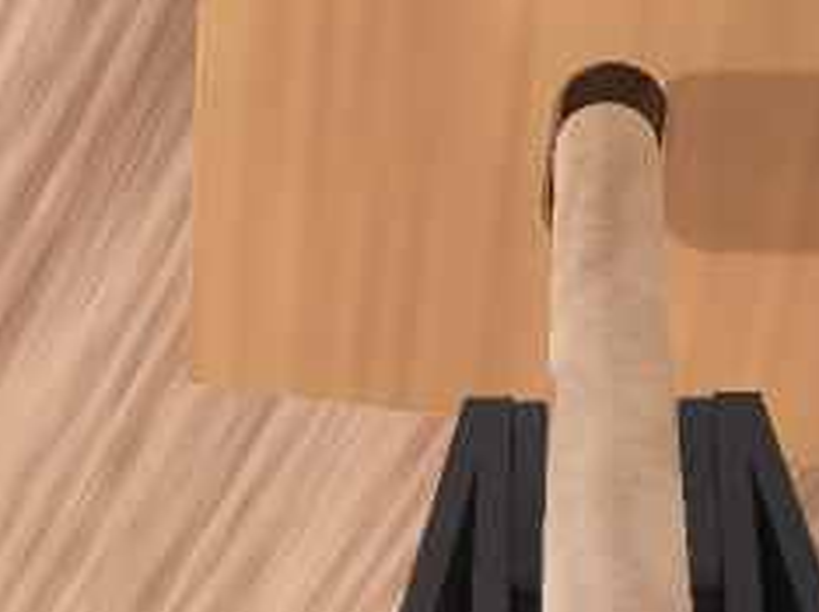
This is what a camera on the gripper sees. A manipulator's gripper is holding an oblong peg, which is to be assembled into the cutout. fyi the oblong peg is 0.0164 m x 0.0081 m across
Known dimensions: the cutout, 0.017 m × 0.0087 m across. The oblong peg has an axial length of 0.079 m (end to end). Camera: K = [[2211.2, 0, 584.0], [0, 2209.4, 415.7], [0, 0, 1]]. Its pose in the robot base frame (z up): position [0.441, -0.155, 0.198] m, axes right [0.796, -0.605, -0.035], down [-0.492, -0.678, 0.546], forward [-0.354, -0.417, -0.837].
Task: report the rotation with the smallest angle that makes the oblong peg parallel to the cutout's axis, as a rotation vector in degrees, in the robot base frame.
[1, -3, 0]

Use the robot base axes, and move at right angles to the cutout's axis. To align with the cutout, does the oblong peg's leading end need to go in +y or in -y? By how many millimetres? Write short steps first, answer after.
Move right ≈ -0.2 mm, along [0.77, -0.64, 0.00]
Move away from the camera ≈ 0.0 mm, along [-0.64, -0.77, 0.00]
y: -0.2 × -0.64 + 0.0 × -0.77 = 0.1 mm
So: +y, 0.1 mm

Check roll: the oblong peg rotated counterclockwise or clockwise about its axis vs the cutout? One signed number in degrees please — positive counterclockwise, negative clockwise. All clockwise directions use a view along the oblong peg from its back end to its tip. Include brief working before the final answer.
Across its tip, its midline runs from (557, 199) to (658, 197)
Matched to the cutout, that would run from (557, 192) to (657, 204)
So it's rolled about 9° counterclockwise
So: 9

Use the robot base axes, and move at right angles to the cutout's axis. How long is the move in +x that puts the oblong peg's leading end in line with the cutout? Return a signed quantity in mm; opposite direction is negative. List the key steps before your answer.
Move right ≈ -0.2 mm, along [0.77, -0.64, 0.00]
Move away from the camera ≈ 0.0 mm, along [-0.64, -0.77, 0.00]
x: -0.2 × 0.77 + 0.0 × -0.64 = -0.2 mm
So: -0.2

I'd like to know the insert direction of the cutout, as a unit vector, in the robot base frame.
[0.00, 0.00, -1.00]

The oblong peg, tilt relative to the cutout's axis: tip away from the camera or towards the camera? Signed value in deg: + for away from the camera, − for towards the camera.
3

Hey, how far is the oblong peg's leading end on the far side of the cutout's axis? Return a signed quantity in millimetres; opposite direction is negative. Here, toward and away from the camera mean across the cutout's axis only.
0.0
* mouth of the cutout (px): (607, 160)
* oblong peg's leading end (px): (607, 198)
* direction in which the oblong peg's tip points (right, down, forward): [0.00, -0.51, 0.86]
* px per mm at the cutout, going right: 12.2
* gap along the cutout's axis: 6.7 mm
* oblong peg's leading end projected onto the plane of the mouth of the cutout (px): (609, 160)
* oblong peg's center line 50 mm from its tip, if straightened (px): (586, 579)
